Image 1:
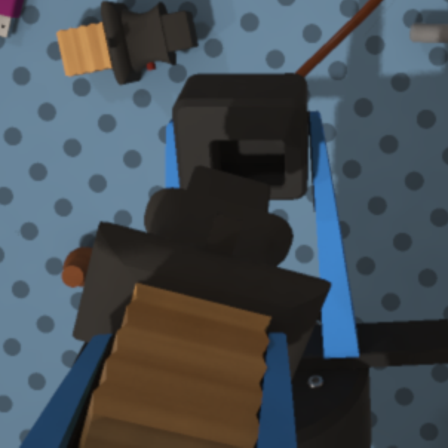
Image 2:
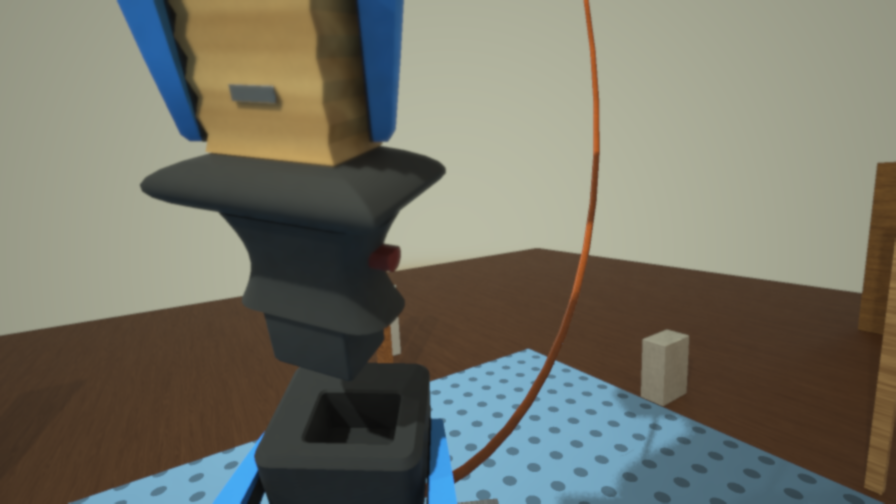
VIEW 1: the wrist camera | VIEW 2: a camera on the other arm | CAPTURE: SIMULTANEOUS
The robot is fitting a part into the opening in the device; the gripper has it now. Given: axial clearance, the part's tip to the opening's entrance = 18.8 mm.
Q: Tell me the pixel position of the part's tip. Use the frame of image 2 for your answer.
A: [331, 350]

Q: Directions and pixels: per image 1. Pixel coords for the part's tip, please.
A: [226, 196]

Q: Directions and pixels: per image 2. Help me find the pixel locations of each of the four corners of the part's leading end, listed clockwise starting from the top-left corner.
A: [276, 360], [315, 323], [384, 341], [351, 382]

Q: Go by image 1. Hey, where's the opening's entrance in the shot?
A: [248, 164]

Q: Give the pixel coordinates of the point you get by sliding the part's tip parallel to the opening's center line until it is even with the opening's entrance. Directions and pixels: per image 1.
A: [235, 160]

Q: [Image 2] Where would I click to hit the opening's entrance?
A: [355, 414]

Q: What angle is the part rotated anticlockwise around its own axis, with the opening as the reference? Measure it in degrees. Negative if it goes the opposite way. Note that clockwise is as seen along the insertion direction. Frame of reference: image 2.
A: -19

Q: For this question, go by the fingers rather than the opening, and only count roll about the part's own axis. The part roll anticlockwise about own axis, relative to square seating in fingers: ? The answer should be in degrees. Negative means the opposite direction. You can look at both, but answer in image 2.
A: -19

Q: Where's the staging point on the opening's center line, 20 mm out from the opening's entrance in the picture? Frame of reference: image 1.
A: [240, 204]

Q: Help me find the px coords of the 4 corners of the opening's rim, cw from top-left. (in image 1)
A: [210, 141], [284, 140], [285, 187], [214, 187]

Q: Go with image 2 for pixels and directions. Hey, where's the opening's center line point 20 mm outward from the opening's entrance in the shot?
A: [345, 350]

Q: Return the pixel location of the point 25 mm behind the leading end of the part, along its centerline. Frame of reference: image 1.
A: [211, 260]

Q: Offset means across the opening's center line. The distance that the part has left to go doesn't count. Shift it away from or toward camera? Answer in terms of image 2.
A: Toward

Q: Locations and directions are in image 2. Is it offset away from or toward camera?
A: Away

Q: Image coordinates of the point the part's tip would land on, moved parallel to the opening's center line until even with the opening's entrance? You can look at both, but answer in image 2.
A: [341, 409]

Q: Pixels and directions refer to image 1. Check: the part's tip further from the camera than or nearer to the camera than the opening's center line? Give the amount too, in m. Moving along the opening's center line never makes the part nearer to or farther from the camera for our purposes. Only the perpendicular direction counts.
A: nearer, 0.001 m

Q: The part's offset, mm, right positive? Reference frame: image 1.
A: -4 mm
